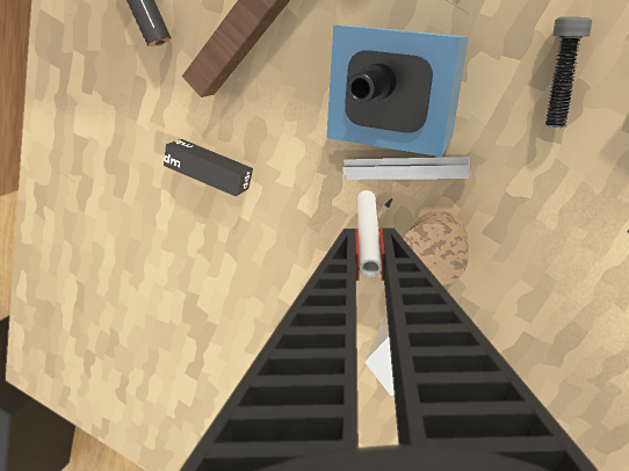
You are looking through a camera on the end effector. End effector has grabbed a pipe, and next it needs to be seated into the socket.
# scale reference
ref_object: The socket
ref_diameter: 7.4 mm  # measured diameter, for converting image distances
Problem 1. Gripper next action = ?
Swing the pipe's tail end 17.8 deg to the left and 7.7 deg toward the top of the picture, pivoting on its tip. Move the pipe 3.1 mm to the left and 42.9 mm toward the top of the picture. Then guide it straight in.

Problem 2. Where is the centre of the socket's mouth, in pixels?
[359, 88]

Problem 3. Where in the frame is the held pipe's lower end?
[366, 198]

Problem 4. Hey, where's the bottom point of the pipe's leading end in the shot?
[366, 206]

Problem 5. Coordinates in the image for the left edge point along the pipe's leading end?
[357, 198]

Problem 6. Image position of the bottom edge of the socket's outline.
[359, 98]

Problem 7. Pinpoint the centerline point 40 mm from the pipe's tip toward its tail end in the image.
[369, 256]

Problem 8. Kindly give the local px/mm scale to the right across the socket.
2.6

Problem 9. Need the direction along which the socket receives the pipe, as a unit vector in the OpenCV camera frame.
[0.29, -0.32, 0.90]

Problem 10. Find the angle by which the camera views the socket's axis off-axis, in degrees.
18.2 deg

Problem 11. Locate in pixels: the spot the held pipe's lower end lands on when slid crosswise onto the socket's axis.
[358, 89]

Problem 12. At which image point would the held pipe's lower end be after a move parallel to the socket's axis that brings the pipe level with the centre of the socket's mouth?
[367, 197]
